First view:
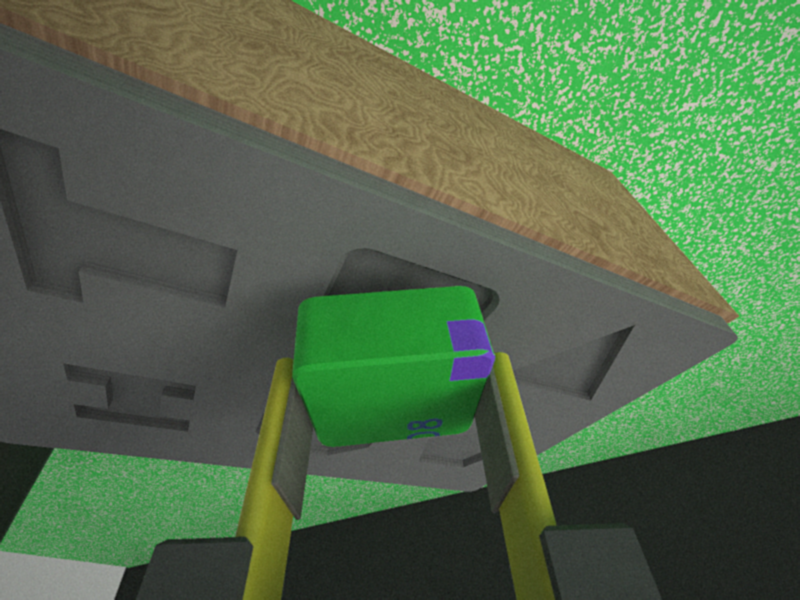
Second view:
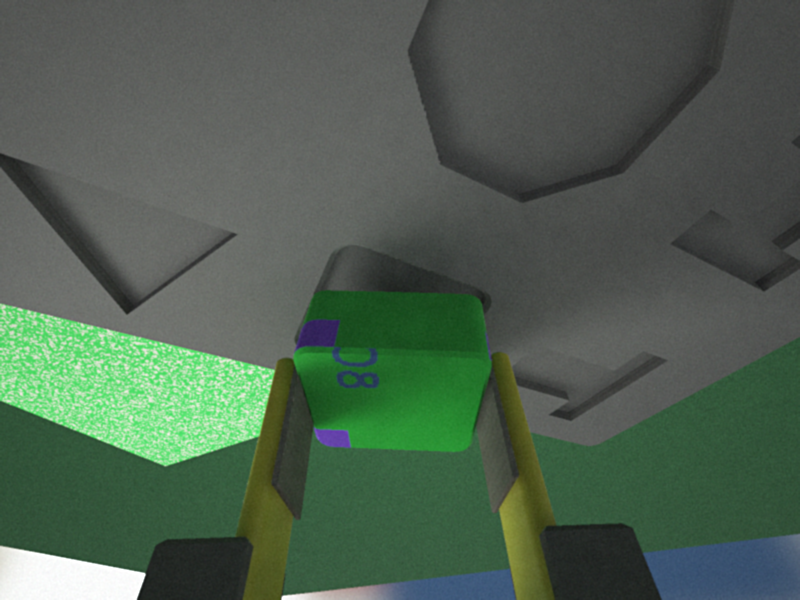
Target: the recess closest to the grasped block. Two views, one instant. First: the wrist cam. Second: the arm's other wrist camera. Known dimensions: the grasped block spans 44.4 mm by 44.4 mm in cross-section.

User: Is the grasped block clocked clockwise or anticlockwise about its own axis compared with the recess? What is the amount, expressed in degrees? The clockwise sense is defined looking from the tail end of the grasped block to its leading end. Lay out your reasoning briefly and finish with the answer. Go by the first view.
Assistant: Across its leading end, its midline runs from (314, 347) to (461, 335)
Matched to the recess, that would run from (316, 327) to (451, 353)
So it's rolled about 26° anticlockwise
So: 26 deg anticlockwise
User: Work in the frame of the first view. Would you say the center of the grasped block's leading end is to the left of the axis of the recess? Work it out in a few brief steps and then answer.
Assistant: Leading end at (389, 341), recess at (396, 324)
Gap along the axis ≈ 7.5 mm
Pushed straight in, it lands at (388, 321)
Its miss has a component of 8.2 px to the left
Scale that way ≈ 3.3 px/mm
Offset = 8.2 / 3.3 = 2.5 mm
So: Yes
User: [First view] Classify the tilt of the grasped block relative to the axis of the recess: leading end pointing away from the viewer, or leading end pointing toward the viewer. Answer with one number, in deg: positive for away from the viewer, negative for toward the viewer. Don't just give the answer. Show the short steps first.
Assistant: Leading end at (389, 341)
20 mm back along its center line: (396, 406)
If it were straight, that would be at (391, 404)
The difference has a component of 1.6 px away from the viewer
At about 1.93 px/mm, that's 1.6 / 1.93 = 0.8 mm
Its tail end leans asin(0.8 / 20) = 2° that way, so its leading end points toward the viewer
So: -2
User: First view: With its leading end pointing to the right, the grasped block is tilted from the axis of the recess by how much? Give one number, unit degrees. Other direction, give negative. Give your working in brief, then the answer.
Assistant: Leading end at (389, 341)
20 mm back along its center line: (396, 406)
If it were straight, that would be at (391, 404)
The difference has a component of 4.1 px to the right
At about 3.97 px/mm, that's 4.1 / 3.97 = 1.0 mm
Its tail end leans asin(1.0 / 20) = 3° that way, so its leading end points to the left
So: -3
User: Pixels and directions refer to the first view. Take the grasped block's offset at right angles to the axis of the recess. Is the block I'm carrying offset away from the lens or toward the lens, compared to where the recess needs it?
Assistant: It's offset toward the lens.
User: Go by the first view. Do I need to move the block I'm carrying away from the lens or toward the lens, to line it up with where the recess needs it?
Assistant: I need to move it away from the lens.
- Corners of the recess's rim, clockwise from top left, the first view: (352, 247), (501, 296), (426, 376), (303, 349)
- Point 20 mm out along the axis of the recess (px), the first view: (400, 381)
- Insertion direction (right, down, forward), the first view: [-0.05, -0.72, 0.69]
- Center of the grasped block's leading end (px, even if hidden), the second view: (396, 347)
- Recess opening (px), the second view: (388, 324)
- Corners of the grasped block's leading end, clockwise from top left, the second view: (313, 290), (479, 294), (461, 391), (333, 386)
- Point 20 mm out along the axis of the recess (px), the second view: (387, 380)
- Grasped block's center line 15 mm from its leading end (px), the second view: (393, 390)
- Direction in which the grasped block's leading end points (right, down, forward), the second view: [0.04, -0.67, 0.74]
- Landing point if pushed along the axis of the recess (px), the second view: (396, 327)
